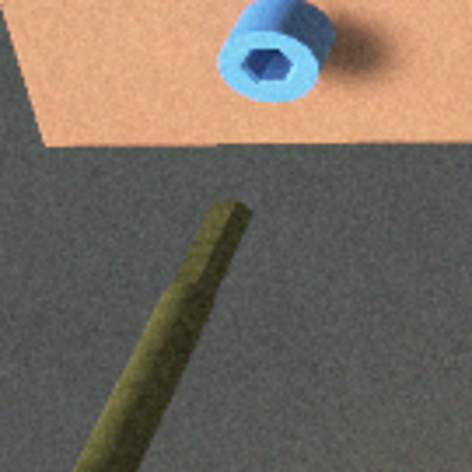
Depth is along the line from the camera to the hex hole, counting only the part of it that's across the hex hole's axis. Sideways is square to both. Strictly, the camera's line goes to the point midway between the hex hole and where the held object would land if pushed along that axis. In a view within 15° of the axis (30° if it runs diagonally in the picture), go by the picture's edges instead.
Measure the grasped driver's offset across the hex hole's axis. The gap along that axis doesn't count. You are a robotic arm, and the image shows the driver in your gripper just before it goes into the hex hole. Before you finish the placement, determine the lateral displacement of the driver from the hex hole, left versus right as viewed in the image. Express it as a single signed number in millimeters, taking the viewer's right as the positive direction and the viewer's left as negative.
+3.0 mm

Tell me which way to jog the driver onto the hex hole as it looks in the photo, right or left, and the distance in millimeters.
Left, 3.0 millimeters
